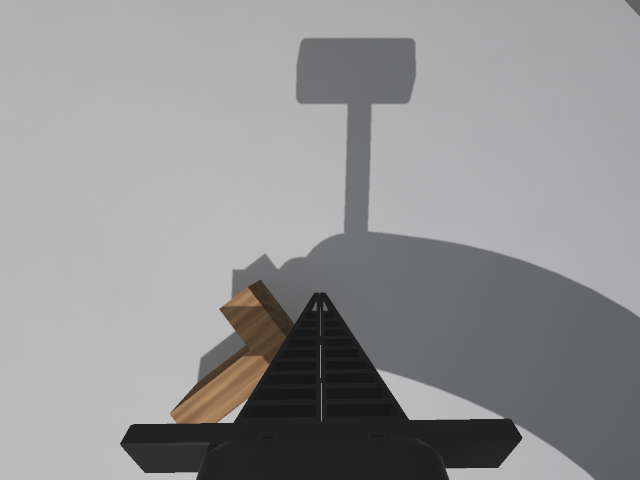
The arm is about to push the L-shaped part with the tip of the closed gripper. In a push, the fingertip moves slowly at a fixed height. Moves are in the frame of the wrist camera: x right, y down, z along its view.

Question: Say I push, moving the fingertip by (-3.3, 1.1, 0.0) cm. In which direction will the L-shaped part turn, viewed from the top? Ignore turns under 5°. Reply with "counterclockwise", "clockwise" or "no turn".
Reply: counterclockwise

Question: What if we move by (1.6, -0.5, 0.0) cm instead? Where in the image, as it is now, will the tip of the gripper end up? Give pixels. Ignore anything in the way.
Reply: (346, 288)

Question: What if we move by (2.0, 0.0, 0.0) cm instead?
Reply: (352, 295)
